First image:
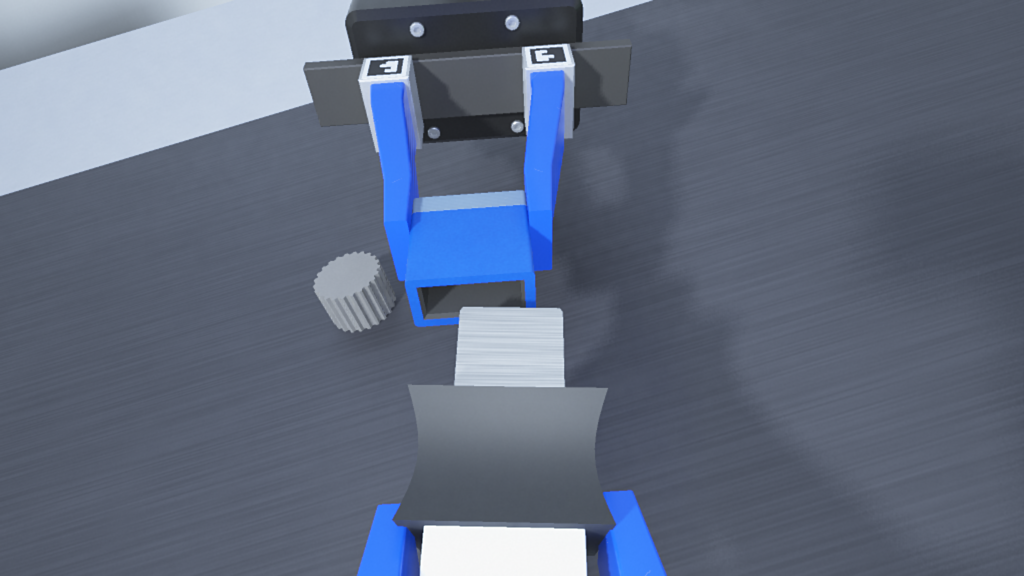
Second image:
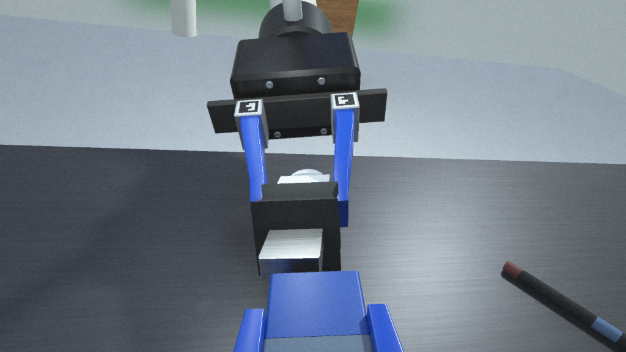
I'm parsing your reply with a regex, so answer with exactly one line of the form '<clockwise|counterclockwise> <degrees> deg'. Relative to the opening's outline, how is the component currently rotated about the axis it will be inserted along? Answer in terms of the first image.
clockwise 2.1 deg
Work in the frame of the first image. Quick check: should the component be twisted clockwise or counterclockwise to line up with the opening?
counterclockwise
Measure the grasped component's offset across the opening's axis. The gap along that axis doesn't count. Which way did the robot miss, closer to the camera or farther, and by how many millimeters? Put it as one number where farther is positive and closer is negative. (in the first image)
-3 mm
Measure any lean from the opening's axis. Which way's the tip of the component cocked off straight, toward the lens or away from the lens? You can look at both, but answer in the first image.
Toward
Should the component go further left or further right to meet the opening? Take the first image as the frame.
left
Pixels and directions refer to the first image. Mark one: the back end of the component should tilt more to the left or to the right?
right
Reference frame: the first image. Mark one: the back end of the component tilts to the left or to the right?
left
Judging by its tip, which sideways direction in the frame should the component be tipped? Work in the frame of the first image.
Left
